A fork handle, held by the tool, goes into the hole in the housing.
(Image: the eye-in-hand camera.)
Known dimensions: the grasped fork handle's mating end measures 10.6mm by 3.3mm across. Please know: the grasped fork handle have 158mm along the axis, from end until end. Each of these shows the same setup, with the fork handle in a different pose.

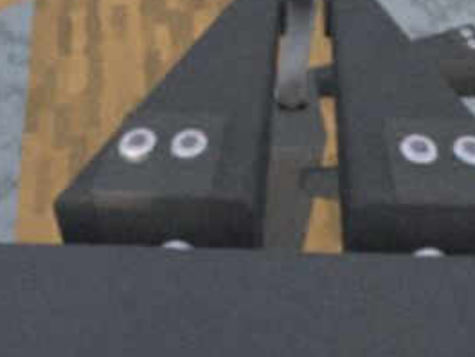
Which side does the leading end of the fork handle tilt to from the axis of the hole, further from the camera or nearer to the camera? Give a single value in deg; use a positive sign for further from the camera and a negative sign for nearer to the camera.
0.0
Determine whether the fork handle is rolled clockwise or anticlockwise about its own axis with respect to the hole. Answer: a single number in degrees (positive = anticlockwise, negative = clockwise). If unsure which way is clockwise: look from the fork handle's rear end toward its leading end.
-27.1
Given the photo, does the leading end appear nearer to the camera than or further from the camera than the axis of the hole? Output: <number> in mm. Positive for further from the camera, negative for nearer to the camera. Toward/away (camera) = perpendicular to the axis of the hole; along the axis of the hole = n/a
-2.0
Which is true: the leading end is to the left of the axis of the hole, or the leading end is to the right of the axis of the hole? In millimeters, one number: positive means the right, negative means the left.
-1.6

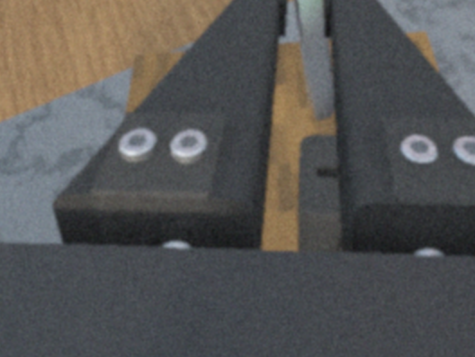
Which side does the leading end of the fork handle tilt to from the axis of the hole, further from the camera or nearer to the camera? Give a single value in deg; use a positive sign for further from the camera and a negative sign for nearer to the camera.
2.2
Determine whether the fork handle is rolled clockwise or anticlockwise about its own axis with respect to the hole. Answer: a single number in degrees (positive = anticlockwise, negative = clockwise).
21.5
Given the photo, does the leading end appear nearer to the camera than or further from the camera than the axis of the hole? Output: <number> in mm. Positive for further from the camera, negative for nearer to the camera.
-2.6
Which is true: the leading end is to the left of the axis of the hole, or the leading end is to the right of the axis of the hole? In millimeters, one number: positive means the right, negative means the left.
-3.9

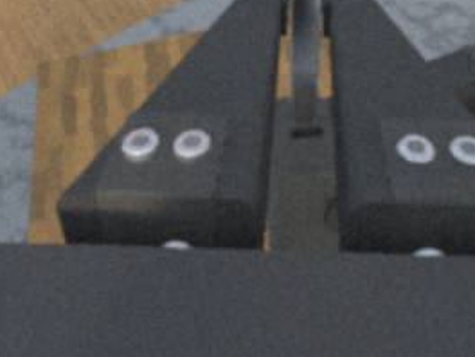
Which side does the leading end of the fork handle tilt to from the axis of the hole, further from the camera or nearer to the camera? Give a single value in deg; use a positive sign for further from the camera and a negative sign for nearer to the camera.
0.0
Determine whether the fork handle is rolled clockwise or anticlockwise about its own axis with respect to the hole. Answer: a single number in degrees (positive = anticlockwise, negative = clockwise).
-12.7
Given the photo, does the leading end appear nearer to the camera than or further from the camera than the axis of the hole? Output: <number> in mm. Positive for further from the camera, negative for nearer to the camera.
4.5
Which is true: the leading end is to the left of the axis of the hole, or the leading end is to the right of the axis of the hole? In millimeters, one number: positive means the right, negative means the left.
-1.2

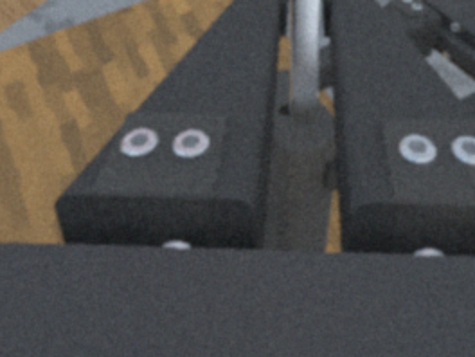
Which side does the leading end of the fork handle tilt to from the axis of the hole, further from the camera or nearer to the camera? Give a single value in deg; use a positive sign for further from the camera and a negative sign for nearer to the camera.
-4.1
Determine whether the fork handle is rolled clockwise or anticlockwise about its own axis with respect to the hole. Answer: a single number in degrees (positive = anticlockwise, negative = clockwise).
-14.8
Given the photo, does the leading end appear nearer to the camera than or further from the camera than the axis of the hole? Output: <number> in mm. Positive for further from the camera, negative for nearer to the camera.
-7.0
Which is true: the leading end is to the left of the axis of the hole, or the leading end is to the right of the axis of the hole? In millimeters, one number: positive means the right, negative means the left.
4.3

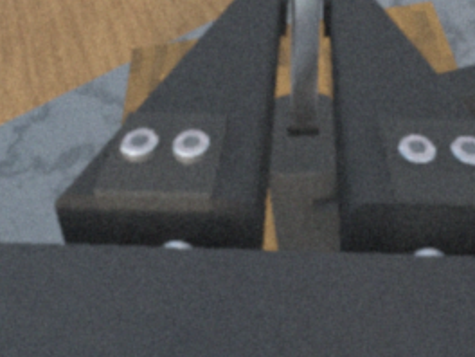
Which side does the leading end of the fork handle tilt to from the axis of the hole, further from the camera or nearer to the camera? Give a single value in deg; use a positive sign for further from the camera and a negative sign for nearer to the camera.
0.5
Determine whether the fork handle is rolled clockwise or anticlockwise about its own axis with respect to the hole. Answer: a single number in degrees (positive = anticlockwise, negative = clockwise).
19.5
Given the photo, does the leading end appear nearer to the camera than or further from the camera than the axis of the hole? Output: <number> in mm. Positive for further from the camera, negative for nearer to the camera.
4.6
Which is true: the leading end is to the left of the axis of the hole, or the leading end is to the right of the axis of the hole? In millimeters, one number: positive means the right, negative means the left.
0.6

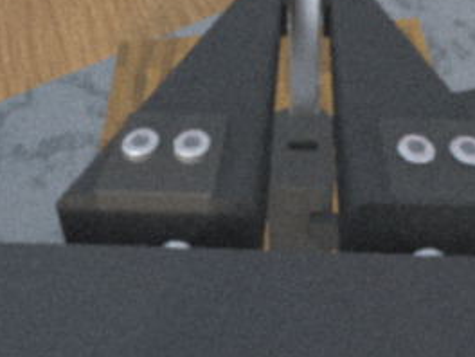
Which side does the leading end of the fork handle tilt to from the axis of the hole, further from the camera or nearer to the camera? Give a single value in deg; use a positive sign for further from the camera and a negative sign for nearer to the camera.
0.0
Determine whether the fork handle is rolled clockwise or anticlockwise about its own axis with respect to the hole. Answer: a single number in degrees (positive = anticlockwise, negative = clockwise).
0.0
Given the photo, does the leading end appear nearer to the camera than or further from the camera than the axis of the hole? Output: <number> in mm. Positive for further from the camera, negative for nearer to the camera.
0.0
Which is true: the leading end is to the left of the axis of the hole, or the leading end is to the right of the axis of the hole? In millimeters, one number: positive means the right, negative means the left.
0.0

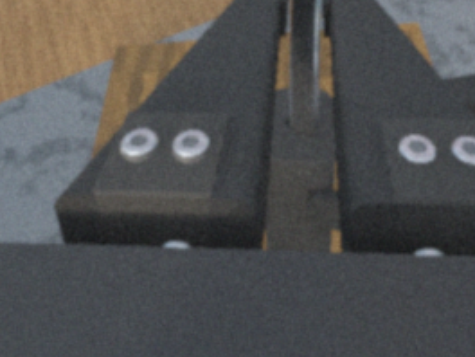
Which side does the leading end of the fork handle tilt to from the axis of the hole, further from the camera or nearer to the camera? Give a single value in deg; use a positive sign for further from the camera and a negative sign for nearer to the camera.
-5.4
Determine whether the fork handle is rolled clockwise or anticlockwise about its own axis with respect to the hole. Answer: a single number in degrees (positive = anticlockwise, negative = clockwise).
-15.1
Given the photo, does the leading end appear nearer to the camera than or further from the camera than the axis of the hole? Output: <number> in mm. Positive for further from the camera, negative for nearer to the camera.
-7.1
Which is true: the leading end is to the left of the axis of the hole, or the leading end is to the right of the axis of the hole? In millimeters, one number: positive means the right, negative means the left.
0.4

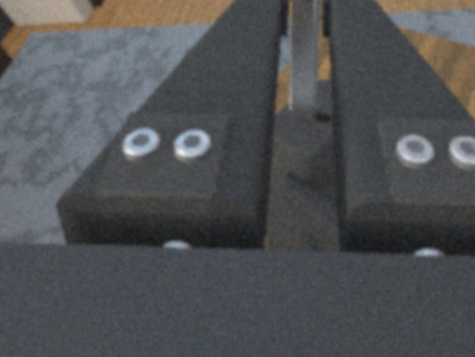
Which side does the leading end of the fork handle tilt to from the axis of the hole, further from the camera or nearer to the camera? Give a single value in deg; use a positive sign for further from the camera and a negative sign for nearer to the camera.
0.3
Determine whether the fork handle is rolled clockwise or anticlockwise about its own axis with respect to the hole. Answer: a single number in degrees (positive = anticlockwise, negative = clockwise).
9.2
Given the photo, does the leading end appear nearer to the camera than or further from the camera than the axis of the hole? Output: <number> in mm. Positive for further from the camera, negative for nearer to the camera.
-6.7
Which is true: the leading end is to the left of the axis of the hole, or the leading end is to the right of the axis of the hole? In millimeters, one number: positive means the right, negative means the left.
-5.2
